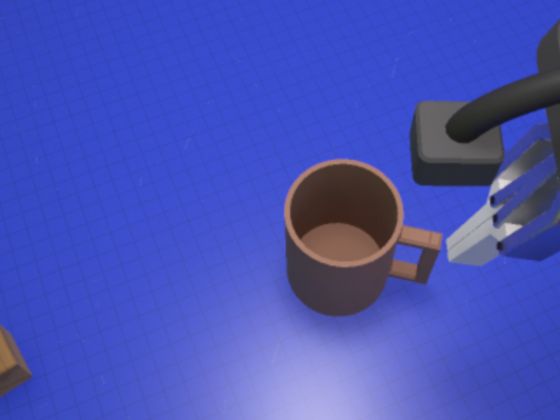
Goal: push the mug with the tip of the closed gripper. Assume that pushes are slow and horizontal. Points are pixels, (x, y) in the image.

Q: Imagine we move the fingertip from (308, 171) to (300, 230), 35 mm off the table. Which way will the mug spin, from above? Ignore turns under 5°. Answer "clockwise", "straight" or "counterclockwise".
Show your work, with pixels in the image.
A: In the image, it goes mostly down.
The center of mass is at (348, 247). Projected to the push's height, it's at (347, 251).
The push's line passes left of the center of mass.
Pushing down, left of the center of mass, turns it counterclockwise.
Answer: counterclockwise
